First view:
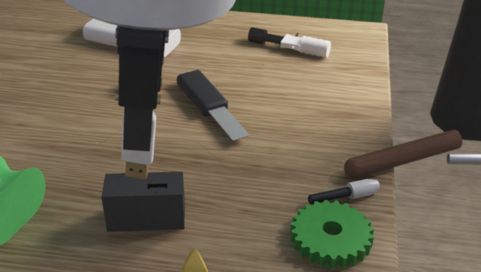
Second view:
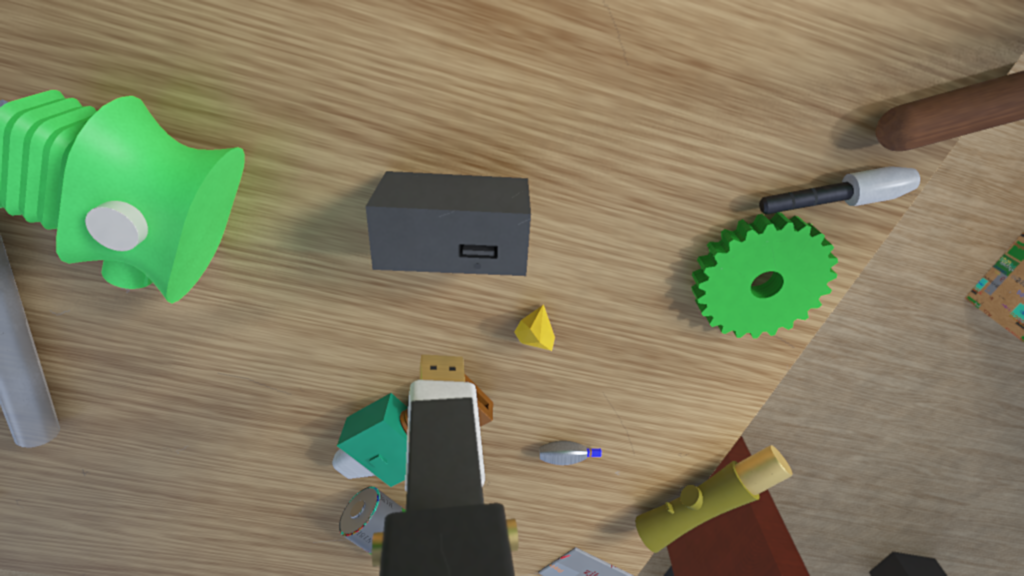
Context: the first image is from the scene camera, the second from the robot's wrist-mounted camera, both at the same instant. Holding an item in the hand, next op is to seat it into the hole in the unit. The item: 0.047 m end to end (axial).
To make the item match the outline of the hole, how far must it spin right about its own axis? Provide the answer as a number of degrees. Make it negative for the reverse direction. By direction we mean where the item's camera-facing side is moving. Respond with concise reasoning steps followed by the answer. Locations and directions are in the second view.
Across its tip, its midline runs from (420, 359) to (462, 362)
Matched to the hole, that would run from (420, 361) to (462, 359)
So it's rolled about 8° right
Final answer: -8

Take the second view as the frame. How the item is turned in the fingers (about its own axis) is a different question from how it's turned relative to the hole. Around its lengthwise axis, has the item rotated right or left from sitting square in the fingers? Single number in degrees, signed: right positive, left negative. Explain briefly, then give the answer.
Across its tip, its midline runs from (420, 359) to (462, 362)
Square in the fingers, that would run from (420, 361) to (462, 359)
So it's rolled about 8° right
Final answer: 8

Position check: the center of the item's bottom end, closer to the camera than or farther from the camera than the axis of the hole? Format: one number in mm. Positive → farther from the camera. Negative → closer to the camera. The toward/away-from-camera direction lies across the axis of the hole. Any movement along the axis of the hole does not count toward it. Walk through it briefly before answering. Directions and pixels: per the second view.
The second view: tip at (441, 360), hole at (478, 251)
The first view: tip at (136, 175), hole at (157, 186)
Let g be the gap along the axis, d the offset away from the second view's camera, and s the offset to the right in the second view
s ≈ -6.3 mm
In the second view it looks 32.5 mm out along the axis: 0.48 g + 0.87 d + 0.04 s = 32.5
In the first view it looks 7.2 mm out along the axis: 0.76 g - 0.64 d - 0.15 s = 7.2
Solving: g = 27.3 mm, d = 22.6 mm
Final answer: 22.6

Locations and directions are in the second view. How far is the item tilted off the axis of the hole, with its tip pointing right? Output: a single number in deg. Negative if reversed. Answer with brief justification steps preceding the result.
Tip at (441, 360)
10 mm back along its center line: (442, 385)
If it were straight, that would be at (437, 385)
The difference has a component of 4.8 px right
At about 3.69 px/mm, that's 4.8 / 3.69 = 1.3 mm
Its tail end leans asin(1.3 / 10) = 7° that way, so its tip points left
Final answer: -7
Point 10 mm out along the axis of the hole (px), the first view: (156, 173)
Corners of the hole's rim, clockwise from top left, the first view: (147, 184), (167, 183), (167, 188), (147, 189)
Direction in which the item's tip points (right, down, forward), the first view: [-0.14, 0.79, 0.59]
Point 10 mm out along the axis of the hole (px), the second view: (476, 267)
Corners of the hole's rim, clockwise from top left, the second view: (458, 243), (498, 245), (497, 259), (458, 257)
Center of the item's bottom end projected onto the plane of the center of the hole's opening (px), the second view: (450, 307)
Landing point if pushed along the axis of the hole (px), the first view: (140, 210)

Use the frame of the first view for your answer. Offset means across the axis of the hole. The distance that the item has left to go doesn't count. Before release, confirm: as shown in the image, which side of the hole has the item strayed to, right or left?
Left
